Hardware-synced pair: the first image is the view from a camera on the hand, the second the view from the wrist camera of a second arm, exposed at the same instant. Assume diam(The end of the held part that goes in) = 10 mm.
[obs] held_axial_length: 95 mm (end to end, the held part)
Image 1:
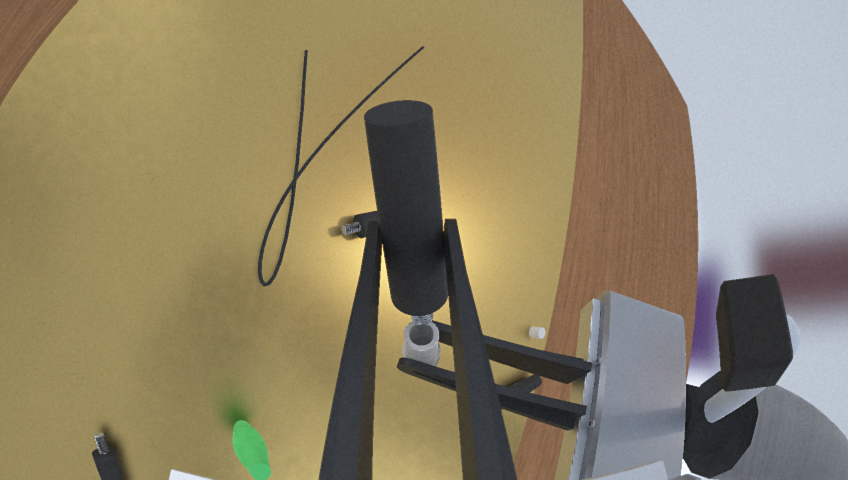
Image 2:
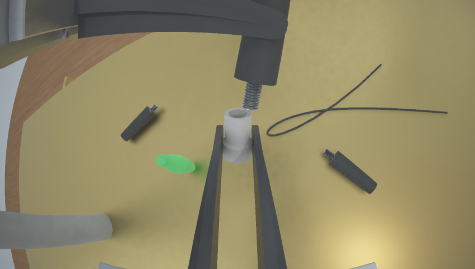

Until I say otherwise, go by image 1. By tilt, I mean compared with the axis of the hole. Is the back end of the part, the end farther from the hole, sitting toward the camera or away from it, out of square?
Away from it
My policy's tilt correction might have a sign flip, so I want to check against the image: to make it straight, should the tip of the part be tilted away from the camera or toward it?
The tip should be tilted away from the camera.
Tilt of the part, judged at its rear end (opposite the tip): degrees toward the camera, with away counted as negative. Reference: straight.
-10.6°
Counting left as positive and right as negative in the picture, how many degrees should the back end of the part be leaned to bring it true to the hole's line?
-4.8°
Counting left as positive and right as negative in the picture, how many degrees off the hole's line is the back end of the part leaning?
4.8°
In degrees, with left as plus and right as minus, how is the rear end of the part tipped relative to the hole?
+4.8°
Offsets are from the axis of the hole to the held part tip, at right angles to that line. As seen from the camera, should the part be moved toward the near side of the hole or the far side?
near
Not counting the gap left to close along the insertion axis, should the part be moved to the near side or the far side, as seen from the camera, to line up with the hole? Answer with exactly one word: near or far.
near
